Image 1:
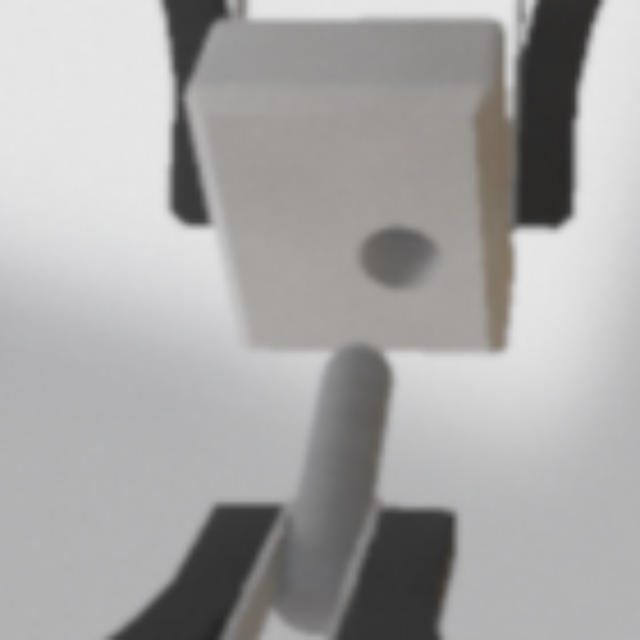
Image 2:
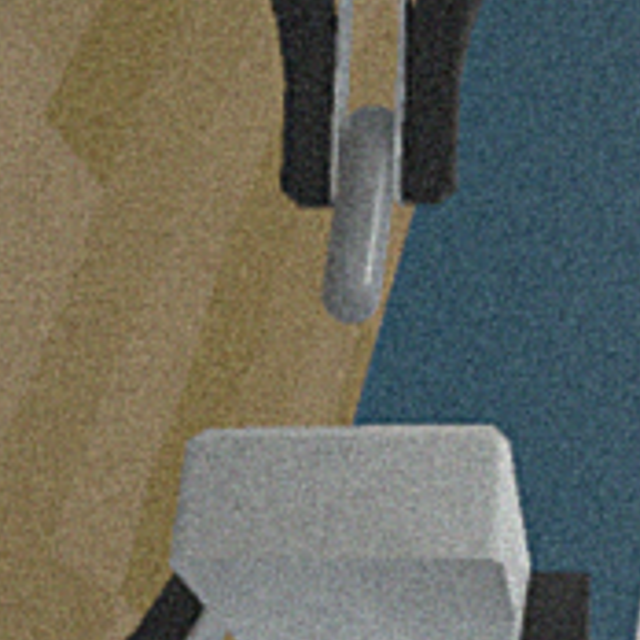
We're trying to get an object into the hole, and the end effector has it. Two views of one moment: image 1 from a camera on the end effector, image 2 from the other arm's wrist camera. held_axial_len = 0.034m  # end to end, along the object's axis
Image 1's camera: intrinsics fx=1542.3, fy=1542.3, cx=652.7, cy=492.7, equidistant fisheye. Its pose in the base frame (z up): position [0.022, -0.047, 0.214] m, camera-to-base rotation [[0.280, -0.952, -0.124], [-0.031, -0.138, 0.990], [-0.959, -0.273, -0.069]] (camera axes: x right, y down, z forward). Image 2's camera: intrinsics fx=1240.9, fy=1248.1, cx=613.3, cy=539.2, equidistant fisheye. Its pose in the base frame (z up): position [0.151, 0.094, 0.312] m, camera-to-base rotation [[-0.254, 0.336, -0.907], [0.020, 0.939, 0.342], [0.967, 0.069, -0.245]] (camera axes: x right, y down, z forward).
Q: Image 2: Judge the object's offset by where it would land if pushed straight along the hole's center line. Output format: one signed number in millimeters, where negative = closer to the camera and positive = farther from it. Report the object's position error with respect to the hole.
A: -7
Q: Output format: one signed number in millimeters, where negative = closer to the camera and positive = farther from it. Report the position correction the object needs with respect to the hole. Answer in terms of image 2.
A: 7
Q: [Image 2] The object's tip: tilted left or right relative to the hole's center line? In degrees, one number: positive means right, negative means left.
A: 0
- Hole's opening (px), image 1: (400, 259)
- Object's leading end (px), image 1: (362, 353)
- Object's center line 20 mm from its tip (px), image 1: (336, 496)
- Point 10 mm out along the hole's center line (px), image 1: (390, 315)
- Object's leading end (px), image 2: (347, 318)
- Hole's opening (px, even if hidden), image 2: (336, 508)
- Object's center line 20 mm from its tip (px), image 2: (364, 199)
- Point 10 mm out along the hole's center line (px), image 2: (343, 438)
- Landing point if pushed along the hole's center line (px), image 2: (328, 484)
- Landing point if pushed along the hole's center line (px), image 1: (390, 213)
